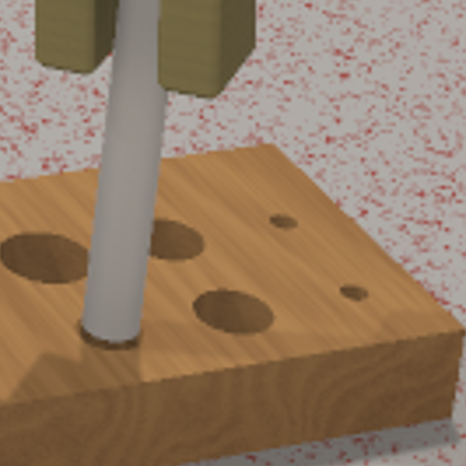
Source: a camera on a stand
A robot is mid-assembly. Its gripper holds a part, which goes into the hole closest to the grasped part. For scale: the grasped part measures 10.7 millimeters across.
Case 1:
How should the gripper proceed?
It's lined up and straight, so slide it straight in.
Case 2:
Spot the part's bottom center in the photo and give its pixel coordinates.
(110, 325)
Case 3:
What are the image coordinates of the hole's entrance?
(109, 331)
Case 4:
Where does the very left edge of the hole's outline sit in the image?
(80, 326)
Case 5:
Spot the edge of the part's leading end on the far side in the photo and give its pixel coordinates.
(112, 309)
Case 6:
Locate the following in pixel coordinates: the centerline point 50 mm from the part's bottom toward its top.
(138, 90)
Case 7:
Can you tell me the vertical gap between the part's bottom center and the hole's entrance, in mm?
1.4 mm
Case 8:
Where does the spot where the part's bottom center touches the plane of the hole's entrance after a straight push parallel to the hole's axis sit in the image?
(109, 331)
